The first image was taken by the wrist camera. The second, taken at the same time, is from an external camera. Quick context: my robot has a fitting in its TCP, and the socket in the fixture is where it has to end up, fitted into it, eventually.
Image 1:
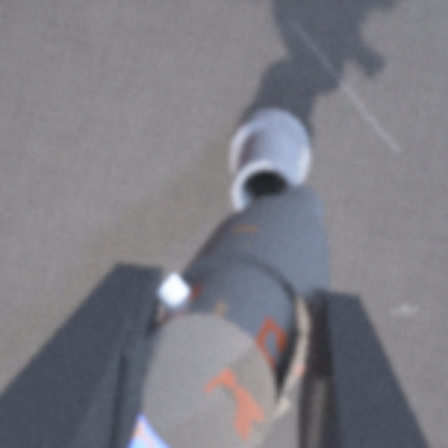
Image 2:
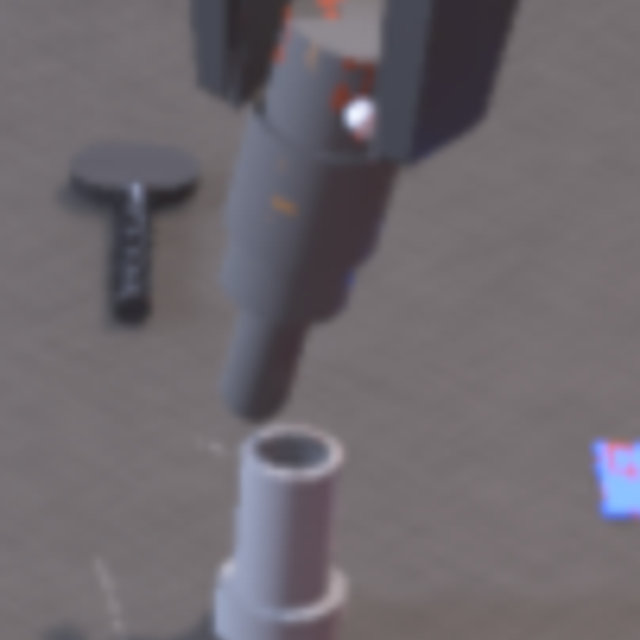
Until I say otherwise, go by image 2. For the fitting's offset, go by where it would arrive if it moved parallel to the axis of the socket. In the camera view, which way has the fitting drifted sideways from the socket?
To the left
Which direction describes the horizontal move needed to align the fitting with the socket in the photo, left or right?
Right
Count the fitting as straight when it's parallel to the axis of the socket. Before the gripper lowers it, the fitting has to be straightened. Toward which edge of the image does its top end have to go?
Left
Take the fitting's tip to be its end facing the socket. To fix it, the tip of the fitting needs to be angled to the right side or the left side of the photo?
It needs to be angled to the right side.
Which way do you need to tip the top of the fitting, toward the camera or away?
away
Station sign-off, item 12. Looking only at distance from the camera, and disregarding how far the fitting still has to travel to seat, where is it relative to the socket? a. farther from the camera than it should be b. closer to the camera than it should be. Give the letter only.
a
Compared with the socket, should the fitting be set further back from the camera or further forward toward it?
Further forward
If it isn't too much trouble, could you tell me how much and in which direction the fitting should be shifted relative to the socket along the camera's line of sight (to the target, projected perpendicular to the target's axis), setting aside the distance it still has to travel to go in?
3.1 mm toward the camera
